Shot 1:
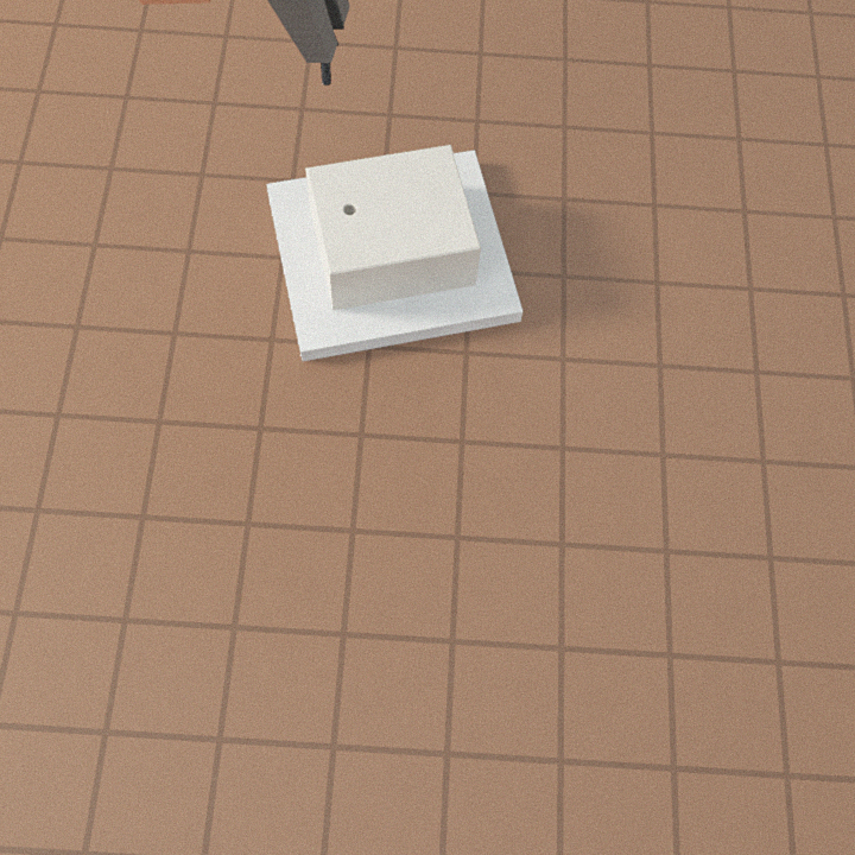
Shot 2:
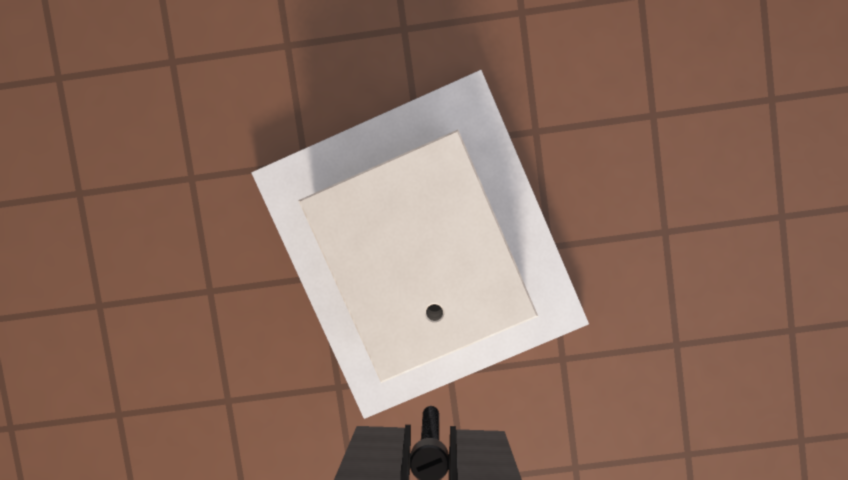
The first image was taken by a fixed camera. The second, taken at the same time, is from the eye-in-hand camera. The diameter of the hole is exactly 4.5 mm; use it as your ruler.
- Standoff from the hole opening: 62.2 mm
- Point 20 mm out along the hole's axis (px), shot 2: [434, 329]
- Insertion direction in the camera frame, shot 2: [0.02, -0.09, 1.00]
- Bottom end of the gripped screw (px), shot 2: [430, 413]
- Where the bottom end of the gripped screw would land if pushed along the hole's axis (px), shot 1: [335, 206]
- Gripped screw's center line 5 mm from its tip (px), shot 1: [325, 70]
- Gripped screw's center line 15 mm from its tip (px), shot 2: [429, 447]
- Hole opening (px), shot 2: [434, 312]
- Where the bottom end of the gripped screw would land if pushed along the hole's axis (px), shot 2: [433, 332]

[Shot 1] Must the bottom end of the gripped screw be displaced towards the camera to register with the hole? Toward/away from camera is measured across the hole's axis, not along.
Yes

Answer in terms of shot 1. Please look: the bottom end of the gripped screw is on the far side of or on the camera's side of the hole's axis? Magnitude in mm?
1.7 mm to the far side

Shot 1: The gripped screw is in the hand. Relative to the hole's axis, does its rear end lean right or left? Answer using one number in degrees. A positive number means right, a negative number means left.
0
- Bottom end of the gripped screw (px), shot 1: [326, 82]
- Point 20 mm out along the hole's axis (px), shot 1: [348, 173]
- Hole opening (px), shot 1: [349, 209]

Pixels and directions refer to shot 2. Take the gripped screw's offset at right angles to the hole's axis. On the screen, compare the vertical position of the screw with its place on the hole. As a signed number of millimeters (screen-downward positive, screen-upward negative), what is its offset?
+5.2 mm
